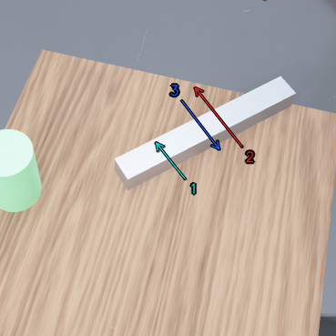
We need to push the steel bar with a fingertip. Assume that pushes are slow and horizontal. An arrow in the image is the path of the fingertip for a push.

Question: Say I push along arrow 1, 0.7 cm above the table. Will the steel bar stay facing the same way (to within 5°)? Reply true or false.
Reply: false
